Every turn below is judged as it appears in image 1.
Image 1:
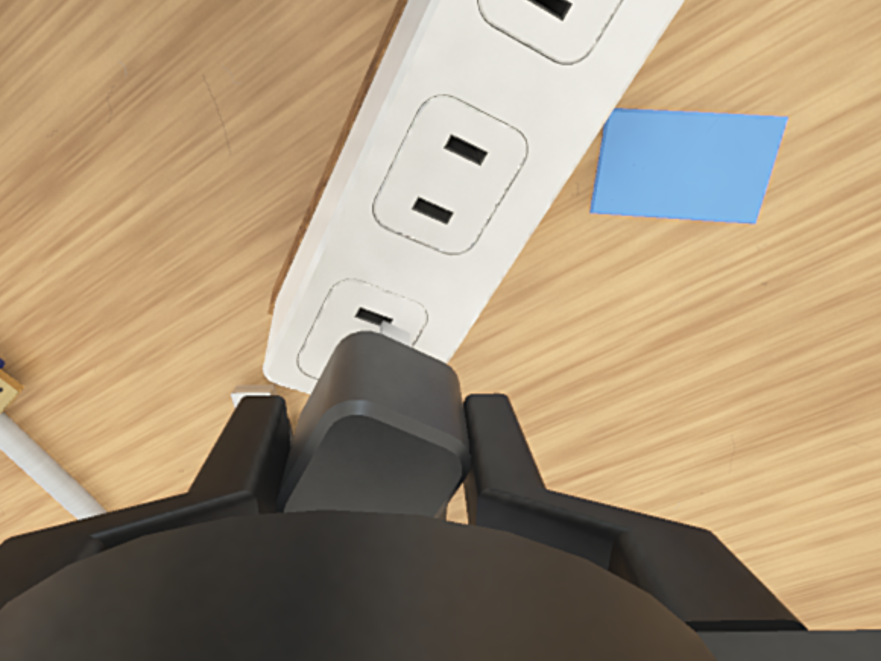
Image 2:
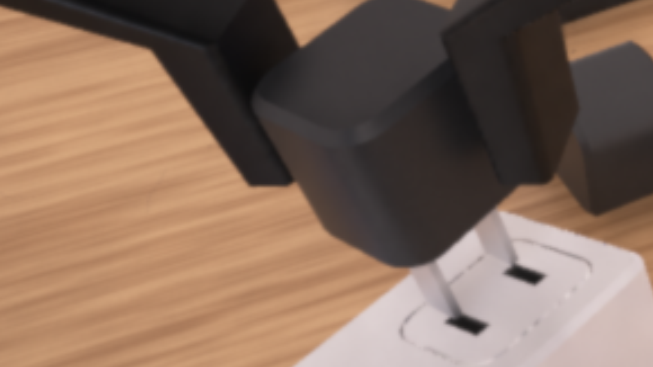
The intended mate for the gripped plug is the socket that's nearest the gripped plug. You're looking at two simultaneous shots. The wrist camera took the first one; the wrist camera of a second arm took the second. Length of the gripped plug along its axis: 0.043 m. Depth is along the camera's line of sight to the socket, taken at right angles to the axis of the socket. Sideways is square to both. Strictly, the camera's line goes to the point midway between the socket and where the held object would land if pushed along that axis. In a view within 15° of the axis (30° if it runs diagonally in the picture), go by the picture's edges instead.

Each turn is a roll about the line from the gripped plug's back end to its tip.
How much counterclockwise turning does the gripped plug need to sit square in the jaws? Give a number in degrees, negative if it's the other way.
28
